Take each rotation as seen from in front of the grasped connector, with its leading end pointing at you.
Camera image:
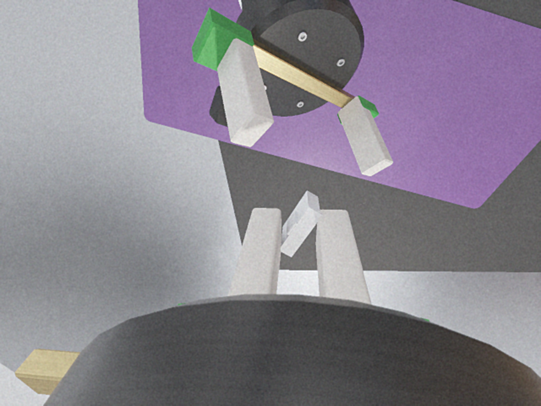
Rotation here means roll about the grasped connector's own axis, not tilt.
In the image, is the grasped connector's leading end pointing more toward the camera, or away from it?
Away
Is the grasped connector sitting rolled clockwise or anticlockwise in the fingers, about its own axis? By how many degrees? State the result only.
30 degrees anticlockwise
